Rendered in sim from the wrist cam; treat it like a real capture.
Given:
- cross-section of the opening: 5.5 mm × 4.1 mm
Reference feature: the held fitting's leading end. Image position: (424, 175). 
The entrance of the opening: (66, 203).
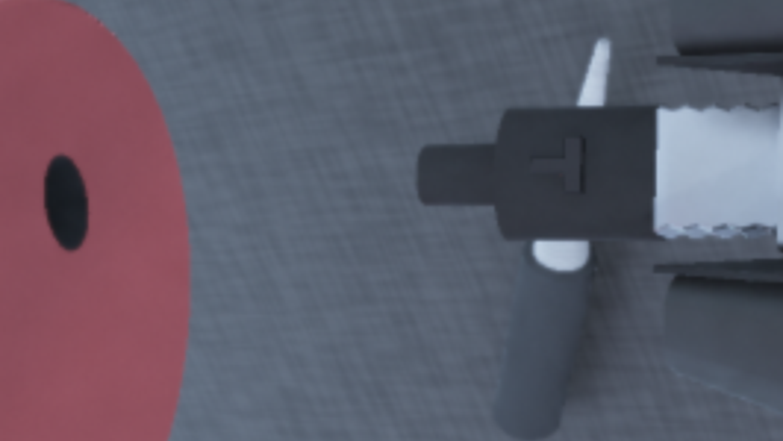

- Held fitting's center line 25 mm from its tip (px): (744, 171)
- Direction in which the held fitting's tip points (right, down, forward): [-0.97, 0.00, 0.24]
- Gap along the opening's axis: 5.0 mm
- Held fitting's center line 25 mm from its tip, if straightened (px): (749, 181)
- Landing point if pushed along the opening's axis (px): (361, 173)
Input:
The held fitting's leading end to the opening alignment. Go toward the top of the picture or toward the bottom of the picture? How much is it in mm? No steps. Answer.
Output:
Down, 2.2 mm
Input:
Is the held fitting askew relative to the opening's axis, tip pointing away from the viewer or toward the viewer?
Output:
Away
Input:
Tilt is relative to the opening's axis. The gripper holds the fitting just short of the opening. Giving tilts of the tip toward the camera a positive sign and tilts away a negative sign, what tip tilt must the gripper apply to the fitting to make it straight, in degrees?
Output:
+5°
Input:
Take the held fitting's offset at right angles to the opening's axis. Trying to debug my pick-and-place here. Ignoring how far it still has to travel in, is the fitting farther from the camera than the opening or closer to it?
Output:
Farther
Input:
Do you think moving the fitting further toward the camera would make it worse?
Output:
No
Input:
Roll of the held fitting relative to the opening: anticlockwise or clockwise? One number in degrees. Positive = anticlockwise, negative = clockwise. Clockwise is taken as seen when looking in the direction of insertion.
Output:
-44
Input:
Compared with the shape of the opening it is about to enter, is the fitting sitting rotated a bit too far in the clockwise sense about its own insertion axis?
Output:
Yes
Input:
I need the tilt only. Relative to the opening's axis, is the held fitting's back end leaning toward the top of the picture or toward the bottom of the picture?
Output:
Up
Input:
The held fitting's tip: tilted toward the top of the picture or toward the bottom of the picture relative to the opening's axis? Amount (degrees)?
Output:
Down, 2°
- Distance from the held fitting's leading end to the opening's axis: 43.7 mm
